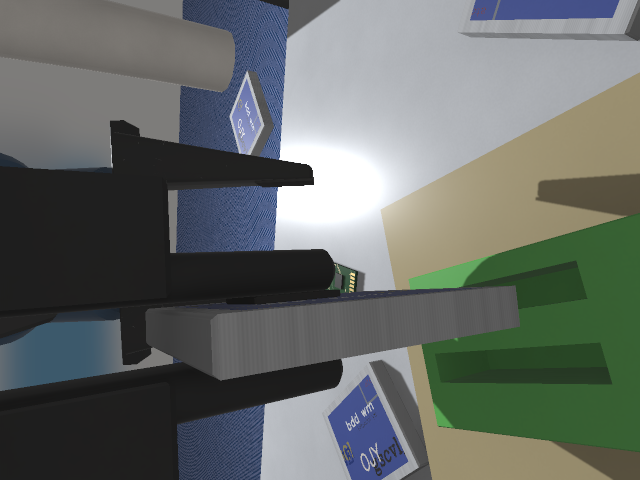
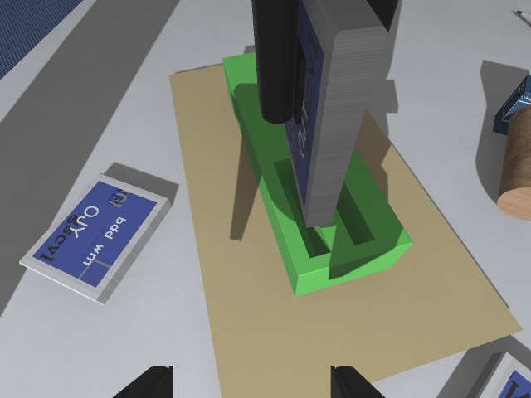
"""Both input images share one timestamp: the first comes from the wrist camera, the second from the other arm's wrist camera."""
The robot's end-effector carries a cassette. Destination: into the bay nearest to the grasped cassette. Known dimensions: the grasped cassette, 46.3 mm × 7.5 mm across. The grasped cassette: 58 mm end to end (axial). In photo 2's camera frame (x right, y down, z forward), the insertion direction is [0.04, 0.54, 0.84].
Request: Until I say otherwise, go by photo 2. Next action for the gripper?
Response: Turn the cassette 8° counterclockwise, as seen from its back end. Then guide it straight in.
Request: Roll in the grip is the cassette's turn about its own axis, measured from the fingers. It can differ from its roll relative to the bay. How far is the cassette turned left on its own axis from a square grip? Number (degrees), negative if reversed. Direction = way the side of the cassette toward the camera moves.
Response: 0
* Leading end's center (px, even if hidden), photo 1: (428, 304)
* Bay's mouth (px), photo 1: (489, 296)
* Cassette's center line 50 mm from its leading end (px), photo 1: (216, 329)
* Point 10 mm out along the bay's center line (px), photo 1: (463, 300)
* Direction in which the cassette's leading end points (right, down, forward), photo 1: [0.85, 0.00, 0.52]
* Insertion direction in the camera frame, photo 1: [0.85, -0.01, 0.52]
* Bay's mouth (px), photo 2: (299, 202)
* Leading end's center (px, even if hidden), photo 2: (303, 167)
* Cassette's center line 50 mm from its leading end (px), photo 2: (318, 9)
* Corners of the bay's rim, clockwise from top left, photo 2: (272, 162), (290, 158), (331, 252), (309, 258)
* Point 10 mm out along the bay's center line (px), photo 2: (300, 188)
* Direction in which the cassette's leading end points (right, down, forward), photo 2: [0.05, 0.54, 0.84]
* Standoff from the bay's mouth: 22.5 mm
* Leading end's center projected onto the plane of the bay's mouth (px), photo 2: (299, 202)
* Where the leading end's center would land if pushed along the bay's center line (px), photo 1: (490, 297)
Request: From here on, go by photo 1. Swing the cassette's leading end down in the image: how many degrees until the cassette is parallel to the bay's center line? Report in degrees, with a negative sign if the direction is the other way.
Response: -1
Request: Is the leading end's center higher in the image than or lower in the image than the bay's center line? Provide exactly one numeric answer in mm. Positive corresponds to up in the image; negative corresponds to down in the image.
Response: -0.1
